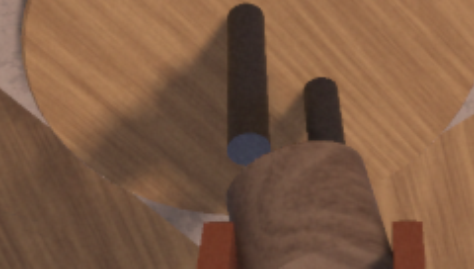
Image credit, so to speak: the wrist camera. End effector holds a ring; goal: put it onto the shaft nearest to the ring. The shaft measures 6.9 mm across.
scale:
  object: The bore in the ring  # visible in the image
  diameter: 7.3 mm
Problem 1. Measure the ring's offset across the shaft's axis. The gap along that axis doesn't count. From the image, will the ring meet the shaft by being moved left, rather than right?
Yes
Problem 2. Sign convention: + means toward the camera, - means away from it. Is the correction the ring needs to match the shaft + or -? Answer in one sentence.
The correction is -.
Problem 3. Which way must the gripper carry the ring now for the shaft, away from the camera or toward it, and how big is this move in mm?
Away from the camera, 4 mm.
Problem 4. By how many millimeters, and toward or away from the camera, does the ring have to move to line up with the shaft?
4 mm away from the camera.
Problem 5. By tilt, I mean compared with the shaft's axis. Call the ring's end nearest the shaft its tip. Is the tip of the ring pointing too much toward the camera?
Yes
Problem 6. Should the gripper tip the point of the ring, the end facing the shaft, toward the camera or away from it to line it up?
Away from it
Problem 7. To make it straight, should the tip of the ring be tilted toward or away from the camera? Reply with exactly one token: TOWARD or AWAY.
AWAY
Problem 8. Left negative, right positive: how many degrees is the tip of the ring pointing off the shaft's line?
-9°
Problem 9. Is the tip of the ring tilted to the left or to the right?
The tip is tilted to the left.
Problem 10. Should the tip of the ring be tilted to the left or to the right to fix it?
The tip should be tilted to the right.
